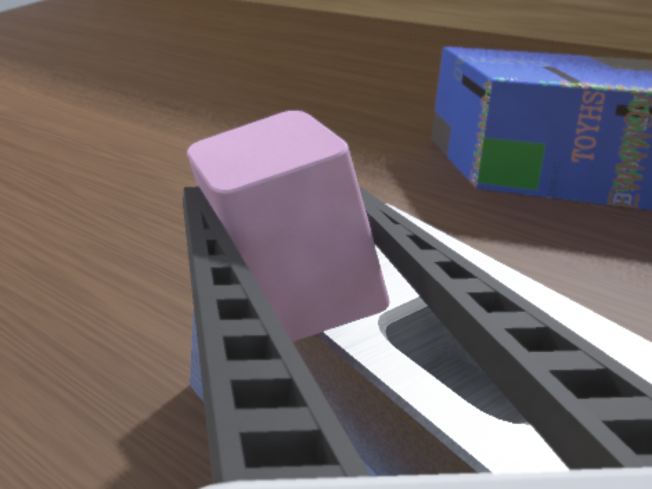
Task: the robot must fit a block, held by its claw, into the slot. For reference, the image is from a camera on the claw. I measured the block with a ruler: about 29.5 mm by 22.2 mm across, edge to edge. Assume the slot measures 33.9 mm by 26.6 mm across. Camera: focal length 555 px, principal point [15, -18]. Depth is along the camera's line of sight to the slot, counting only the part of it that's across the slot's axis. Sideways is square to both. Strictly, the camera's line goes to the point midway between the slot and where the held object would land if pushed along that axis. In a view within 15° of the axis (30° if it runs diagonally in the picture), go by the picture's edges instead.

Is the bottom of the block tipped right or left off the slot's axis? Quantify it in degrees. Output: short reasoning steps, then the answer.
Bottom at [305, 292]
30 mm back along its center line: [271, 180]
If it were straight, that would be at [315, 174]
The difference has a component of 40.3 px left
At about 5.1 px/mm, that's 40.3 / 5.1 = 7.9 mm
Its tail end leans asin(7.9 / 30) = 15° that way, so its bottom points right
Final answer: Right, 15°
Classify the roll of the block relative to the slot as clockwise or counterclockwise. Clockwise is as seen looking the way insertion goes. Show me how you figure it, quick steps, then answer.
Across its bottom, its midline runs from [246, 312] to [364, 273]
Matched to the slot, that would run from [260, 328] to [346, 259]
So it's rolled about 21° clockwise
Final answer: Clockwise
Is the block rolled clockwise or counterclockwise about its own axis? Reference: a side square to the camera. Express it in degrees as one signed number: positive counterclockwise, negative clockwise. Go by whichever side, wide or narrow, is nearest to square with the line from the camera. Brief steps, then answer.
Across its bottom, its midline runs from [246, 312] to [364, 273]
Square to the camera, that would run from [241, 298] to [373, 286]
So it's rolled about 17° counterclockwise
Final answer: 17
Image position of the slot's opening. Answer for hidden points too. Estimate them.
[482, 344]
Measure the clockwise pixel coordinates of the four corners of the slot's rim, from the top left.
[373, 325], [463, 283], [602, 365], [508, 426]
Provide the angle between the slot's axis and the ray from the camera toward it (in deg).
55°
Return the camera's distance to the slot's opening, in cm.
18.1 cm
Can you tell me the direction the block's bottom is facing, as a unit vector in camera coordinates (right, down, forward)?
[0.34, 0.93, 0.16]
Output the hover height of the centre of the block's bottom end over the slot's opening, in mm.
8.2 mm
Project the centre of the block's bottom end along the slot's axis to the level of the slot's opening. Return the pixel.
[302, 323]
